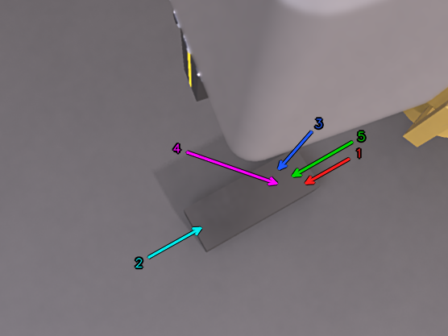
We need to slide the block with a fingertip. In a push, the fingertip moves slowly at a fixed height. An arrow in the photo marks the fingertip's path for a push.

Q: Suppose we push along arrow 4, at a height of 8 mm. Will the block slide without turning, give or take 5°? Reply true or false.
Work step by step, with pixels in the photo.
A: The push goes from (187, 152) to (276, 183).
In the photo, it goes mostly right.
The center of mass is at (250, 200).
The push's line passes above the center of mass.
Pushing right, above the center of mass, turns it clockwise.
Answer: false
